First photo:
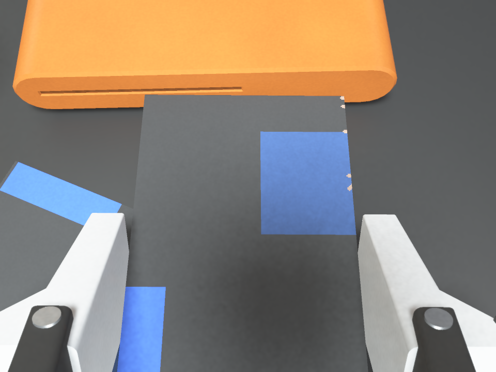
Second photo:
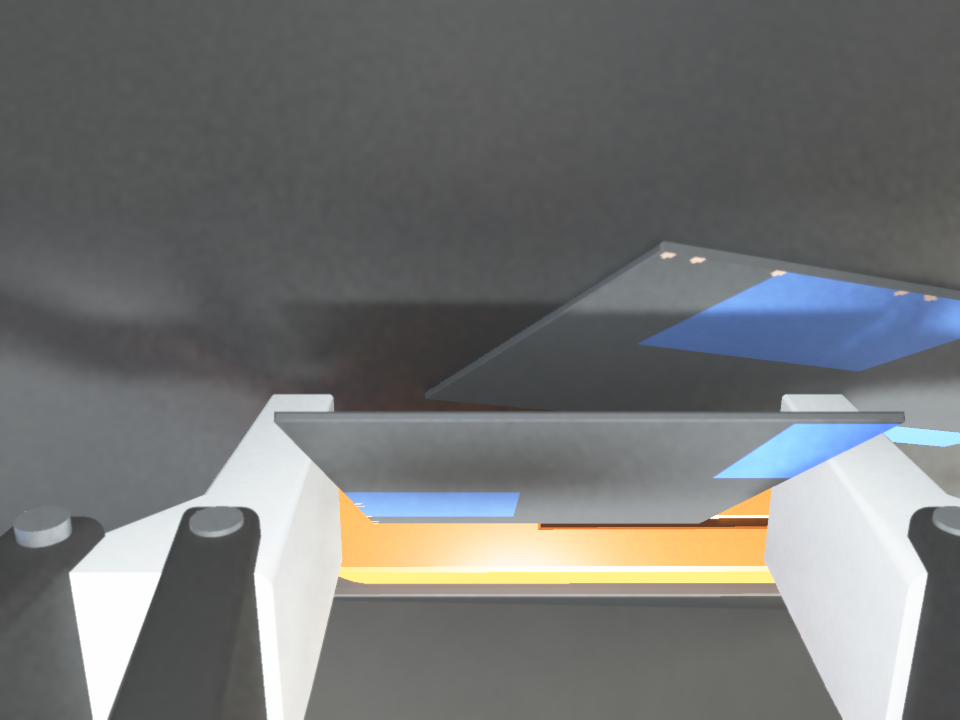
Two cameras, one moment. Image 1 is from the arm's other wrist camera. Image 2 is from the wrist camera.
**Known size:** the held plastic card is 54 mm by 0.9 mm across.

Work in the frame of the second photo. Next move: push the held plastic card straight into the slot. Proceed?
Not yet. Swing the held plastic card's rear end 2 degrees left, pivoting on its leading end. Move the held plastic card 28.0 mm right. Then guide it straight in.
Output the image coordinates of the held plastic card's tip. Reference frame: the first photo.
(244, 95)
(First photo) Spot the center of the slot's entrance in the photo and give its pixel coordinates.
(141, 91)
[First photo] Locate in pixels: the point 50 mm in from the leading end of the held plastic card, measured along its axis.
(243, 275)
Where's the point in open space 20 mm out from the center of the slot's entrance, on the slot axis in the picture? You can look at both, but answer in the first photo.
(137, 156)
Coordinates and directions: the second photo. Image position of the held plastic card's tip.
(536, 521)
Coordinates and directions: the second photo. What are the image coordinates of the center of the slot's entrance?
(703, 522)
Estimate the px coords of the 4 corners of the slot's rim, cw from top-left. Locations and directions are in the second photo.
(545, 518), (862, 517), (862, 526), (545, 527)
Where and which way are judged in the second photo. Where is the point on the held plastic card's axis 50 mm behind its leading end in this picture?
(558, 477)
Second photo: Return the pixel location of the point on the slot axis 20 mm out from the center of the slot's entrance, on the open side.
(726, 507)
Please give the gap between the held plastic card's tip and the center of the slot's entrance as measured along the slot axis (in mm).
2.1 mm
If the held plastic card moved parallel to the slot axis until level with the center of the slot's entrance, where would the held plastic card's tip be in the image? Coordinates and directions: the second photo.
(535, 522)
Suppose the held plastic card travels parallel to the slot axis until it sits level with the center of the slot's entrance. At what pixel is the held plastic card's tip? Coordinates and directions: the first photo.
(244, 89)
